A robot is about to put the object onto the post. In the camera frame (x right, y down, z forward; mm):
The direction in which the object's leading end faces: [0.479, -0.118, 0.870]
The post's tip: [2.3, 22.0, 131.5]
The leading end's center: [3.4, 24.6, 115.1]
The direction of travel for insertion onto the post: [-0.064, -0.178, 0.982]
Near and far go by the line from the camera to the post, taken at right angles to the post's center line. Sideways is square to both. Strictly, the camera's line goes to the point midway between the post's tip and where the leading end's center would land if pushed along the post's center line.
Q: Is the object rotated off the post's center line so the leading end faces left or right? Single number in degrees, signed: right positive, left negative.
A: 31

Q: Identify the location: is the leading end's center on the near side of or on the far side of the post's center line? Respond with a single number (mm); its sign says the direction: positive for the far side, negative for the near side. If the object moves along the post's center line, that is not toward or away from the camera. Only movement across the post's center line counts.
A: -0.3

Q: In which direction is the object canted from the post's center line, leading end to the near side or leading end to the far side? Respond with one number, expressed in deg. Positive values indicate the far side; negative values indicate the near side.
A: 11
